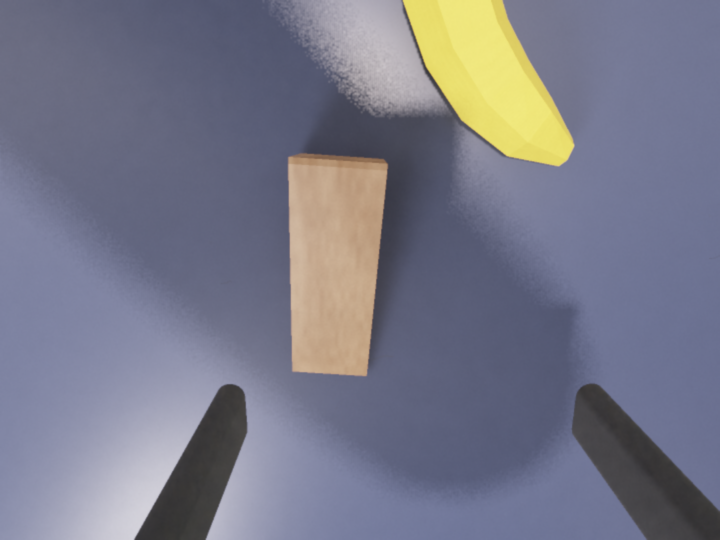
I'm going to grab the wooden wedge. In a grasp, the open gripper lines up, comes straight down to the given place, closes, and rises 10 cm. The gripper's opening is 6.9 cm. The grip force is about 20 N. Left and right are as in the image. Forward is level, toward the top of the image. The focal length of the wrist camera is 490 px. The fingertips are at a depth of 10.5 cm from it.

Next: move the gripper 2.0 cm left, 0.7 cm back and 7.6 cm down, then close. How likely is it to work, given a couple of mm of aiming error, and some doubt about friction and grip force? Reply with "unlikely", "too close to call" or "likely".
too close to call

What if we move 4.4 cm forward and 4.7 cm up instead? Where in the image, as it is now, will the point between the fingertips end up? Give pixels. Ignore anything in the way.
[466, 267]

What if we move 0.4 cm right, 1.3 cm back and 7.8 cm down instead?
[400, 328]

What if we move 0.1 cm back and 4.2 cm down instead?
[395, 335]

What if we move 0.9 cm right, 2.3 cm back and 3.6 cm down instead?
[426, 414]

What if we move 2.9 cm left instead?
[273, 408]

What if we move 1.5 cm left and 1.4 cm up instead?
[335, 448]

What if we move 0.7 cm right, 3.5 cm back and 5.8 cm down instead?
[411, 409]

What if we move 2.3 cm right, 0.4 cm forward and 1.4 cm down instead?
[499, 362]
